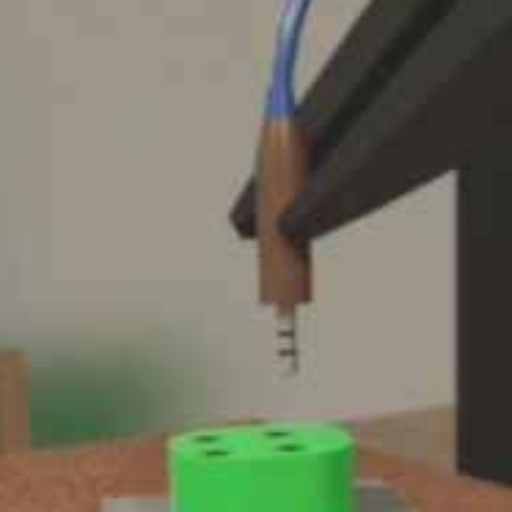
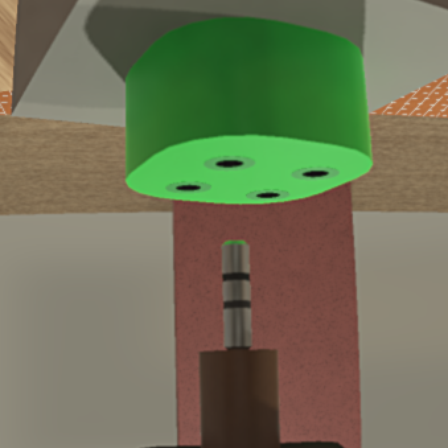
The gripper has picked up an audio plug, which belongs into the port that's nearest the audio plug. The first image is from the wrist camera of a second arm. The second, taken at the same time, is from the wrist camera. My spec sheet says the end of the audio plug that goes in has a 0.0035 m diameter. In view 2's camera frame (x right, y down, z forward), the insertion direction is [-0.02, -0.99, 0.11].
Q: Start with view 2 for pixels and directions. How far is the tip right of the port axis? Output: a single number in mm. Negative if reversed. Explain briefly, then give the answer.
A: Tip at [235, 241], port at [229, 163]
Gap along the axis ≈ 11.3 mm
Pushed straight in, it lands at [232, 157]
Its miss has a component of 2.9 px right
Scale that way ≈ 7.5 px/mm
Offset = 2.9 / 7.5 = 0.4 mm
=> 0.4
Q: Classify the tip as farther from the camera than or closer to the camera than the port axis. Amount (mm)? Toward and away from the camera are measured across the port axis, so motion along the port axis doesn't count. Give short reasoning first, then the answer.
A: View 2: tip at [235, 241], port at [229, 163]
View 1: tip at [288, 375], port at [277, 434]
Let g be the gap along the axis, d the offset away from view 2's camera, and s the offset to the right in view 2
s ≈ 0.4 mm
In view 2 it looks 10.1 mm out along the axis: 0.96 g + 0.28 d = 10.1
In view 1 it looks 2.3 mm across the axis (right is positive): -0.8 d + 0.59 s = 2.3
Solving: g = 11.3 mm, d = -2.6 mm
=> Closer, 2.6 mm
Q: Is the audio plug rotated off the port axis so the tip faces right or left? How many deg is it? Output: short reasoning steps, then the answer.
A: Tip at [235, 241]
20 mm back along its center line: [239, 398]
If it were straight, that would be at [239, 398]
The difference has a component of 0.0 px right
At about 7.92 px/mm, that's 0.0 / 7.92 = 0.0 mm
Its rear end leans asin(0.0 / 20) = 0° that way
=> 0 degrees
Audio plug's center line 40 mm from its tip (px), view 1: [281, 162]
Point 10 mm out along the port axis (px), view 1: [276, 383]
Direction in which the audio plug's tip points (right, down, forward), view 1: [0.07, 0.96, 0.26]
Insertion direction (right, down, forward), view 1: [0.07, 0.96, 0.26]
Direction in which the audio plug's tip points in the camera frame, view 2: [-0.02, -0.99, 0.11]
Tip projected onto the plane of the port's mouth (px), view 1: [289, 432]
